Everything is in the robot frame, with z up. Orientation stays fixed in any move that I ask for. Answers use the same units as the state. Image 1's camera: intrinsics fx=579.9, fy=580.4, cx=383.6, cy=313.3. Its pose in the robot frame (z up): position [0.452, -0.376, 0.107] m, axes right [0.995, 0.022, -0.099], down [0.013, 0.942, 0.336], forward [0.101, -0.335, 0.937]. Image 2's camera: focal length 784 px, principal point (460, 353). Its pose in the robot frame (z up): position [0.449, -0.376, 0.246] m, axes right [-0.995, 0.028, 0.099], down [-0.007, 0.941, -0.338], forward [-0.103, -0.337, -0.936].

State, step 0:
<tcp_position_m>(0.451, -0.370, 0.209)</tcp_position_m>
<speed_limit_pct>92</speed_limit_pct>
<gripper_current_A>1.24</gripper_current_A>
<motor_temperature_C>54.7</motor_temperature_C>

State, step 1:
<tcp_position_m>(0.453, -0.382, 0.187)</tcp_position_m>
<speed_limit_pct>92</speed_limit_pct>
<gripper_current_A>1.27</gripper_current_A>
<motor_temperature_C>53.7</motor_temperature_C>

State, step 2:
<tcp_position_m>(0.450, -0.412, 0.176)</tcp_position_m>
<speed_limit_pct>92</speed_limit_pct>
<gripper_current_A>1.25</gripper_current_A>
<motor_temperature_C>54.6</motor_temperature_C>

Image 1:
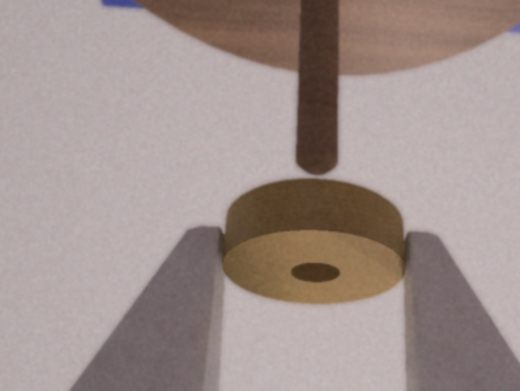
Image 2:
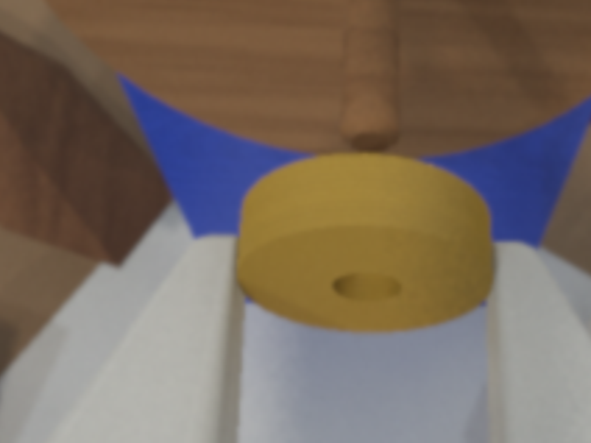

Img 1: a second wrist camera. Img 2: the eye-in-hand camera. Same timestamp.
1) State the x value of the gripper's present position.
0.450 m
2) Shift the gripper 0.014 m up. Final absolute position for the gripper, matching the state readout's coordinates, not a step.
(0.450, -0.412, 0.190)
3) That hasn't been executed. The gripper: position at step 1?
(0.453, -0.382, 0.187)
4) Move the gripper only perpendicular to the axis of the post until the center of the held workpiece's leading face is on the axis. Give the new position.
(0.450, -0.412, 0.176)
